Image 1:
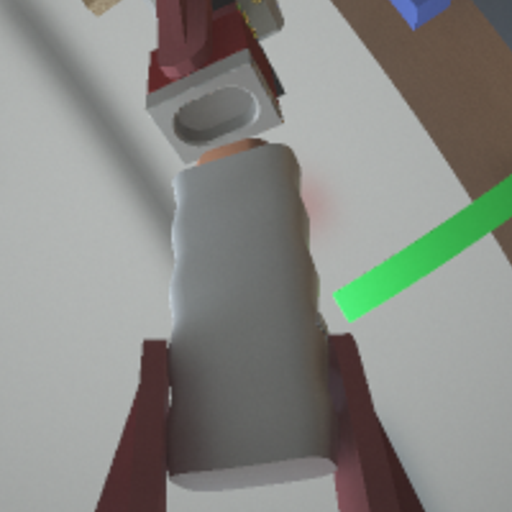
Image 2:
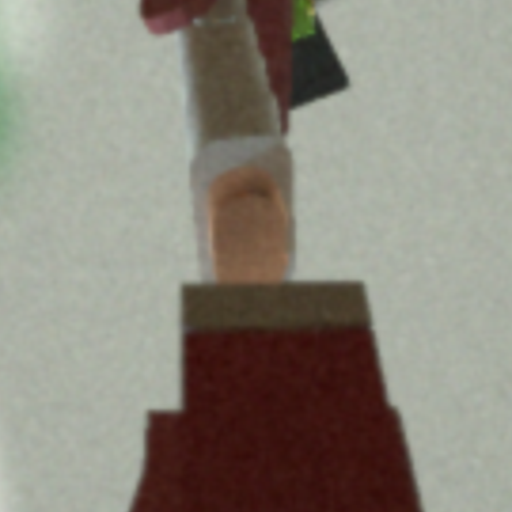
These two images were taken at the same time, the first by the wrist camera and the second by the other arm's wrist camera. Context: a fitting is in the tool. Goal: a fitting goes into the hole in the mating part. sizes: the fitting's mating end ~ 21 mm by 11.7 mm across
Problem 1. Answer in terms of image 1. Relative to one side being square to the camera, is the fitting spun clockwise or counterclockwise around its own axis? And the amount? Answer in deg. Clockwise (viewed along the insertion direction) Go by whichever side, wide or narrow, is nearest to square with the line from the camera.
Counterclockwise, 17.4 deg

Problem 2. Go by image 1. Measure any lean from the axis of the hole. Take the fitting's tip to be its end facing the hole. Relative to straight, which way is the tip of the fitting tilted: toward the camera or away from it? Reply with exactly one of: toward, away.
toward

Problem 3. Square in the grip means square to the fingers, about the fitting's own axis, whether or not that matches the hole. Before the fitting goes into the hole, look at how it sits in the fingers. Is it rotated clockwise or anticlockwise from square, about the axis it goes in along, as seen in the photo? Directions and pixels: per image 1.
It's rotated anticlockwise from square.

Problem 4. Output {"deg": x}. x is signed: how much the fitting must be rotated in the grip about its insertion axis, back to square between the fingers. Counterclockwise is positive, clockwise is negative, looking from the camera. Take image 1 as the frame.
{"deg": -22.9}

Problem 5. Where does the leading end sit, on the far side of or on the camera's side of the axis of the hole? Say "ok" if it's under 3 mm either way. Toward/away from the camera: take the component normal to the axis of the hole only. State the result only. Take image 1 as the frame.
ok

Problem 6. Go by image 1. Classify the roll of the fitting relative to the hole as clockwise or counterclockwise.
Clockwise

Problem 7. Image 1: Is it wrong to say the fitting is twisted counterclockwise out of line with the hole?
Yes

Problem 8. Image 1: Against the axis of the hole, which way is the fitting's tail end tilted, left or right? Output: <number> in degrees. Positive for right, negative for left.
-1.7
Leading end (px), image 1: (235, 159)
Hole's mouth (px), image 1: (215, 117)
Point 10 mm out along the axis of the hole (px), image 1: (217, 138)
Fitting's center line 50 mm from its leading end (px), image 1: (246, 332)
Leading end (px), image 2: (249, 249)
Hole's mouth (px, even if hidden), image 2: (265, 363)
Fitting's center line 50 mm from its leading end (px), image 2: (221, 93)
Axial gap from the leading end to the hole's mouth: 19.6 mm
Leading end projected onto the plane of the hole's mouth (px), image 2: (257, 344)
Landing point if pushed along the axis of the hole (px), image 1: (230, 115)
